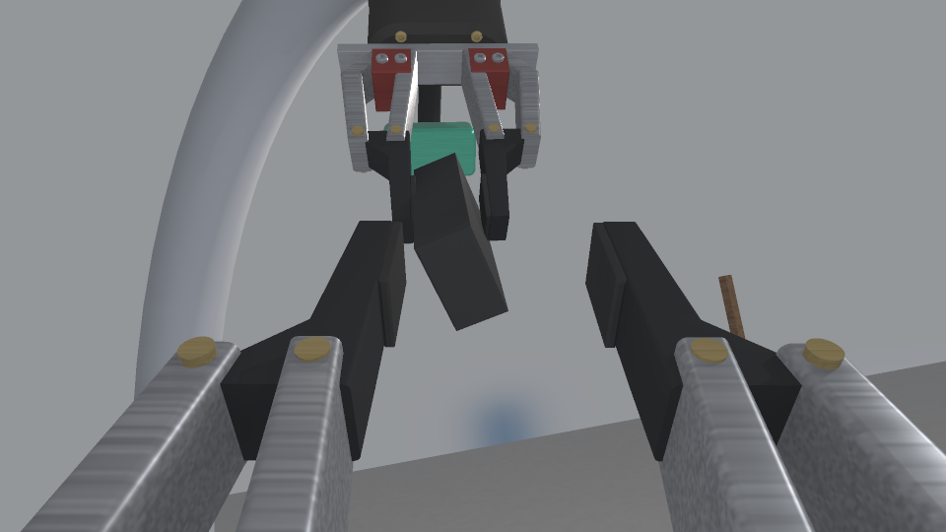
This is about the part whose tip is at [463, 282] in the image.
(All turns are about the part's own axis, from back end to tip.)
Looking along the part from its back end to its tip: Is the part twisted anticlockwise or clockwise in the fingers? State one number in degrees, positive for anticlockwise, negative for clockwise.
-22
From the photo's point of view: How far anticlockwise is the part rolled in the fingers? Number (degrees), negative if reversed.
+22
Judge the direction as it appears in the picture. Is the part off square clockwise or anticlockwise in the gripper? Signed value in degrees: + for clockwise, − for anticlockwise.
-22
